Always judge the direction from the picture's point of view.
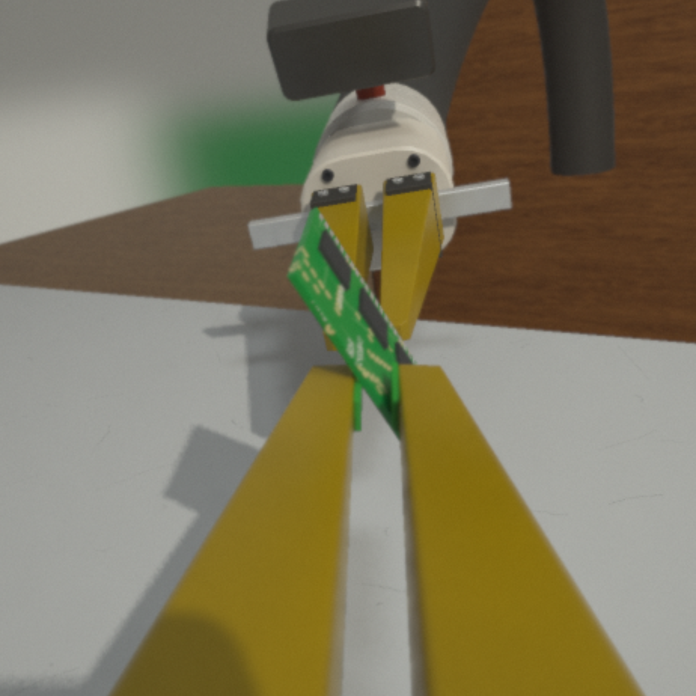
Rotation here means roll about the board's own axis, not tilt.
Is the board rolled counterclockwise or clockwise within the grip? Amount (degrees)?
Counterclockwise, 31 degrees

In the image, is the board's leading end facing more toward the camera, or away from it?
Away
